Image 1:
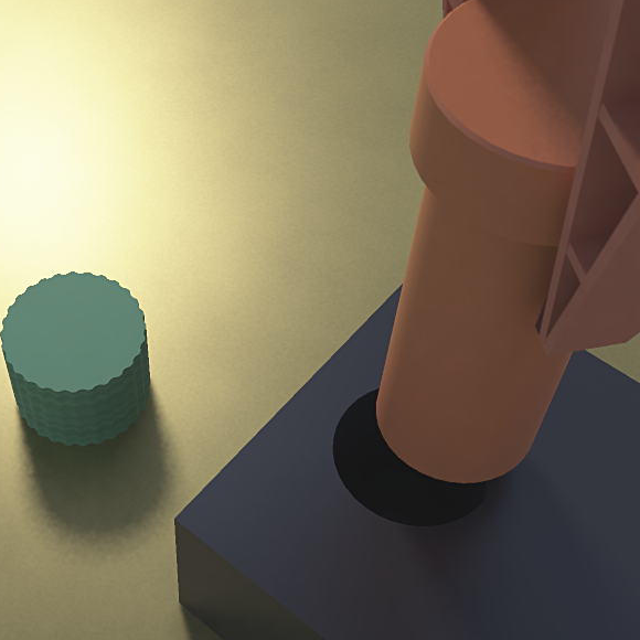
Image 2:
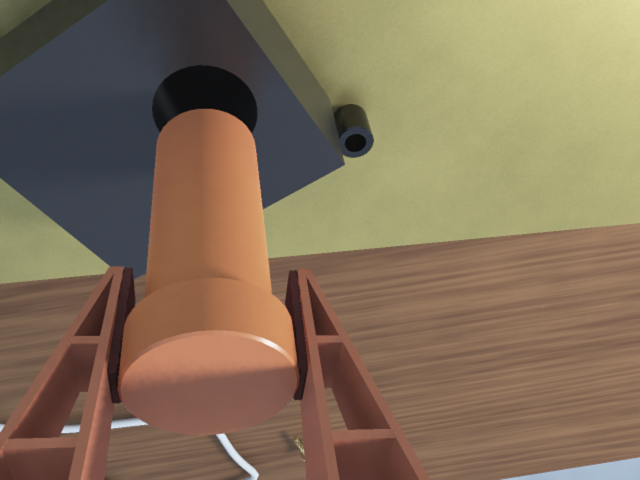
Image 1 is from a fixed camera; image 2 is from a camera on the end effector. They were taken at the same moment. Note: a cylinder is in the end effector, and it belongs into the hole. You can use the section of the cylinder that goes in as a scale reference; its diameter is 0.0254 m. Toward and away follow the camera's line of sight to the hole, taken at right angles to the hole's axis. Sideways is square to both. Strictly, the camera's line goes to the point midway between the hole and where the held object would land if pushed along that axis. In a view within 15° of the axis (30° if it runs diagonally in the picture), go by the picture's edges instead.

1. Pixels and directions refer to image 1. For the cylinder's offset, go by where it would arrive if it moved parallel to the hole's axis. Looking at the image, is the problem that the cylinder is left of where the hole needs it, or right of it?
It's right of it.
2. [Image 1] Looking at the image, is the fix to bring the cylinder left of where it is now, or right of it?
The fix is to bring it left.
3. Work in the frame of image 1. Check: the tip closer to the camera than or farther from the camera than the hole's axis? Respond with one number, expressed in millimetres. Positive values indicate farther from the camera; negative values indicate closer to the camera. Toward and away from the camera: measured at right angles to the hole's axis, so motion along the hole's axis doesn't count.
3.3
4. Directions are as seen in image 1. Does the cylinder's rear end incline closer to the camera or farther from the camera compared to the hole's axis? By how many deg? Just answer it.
Farther, 2°
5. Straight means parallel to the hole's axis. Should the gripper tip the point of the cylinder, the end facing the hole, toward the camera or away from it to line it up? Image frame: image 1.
Away from it
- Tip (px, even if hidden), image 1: (452,421)
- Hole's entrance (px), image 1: (414,452)
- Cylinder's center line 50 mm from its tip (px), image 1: (519,217)
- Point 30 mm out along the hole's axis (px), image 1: (444,355)
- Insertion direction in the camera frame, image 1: [0.07, 0.54, 0.84]
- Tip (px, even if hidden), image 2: (206,146)
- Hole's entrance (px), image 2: (205,113)
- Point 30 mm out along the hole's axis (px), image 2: (202,181)
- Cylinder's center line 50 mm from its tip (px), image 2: (209,286)
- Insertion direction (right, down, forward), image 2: [-0.11, -0.67, 0.73]
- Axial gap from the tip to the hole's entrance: 7.7 mm
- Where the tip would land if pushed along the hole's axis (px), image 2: (207,130)
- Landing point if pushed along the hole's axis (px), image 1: (445,444)
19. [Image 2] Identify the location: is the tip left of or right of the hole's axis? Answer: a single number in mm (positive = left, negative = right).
-0.7
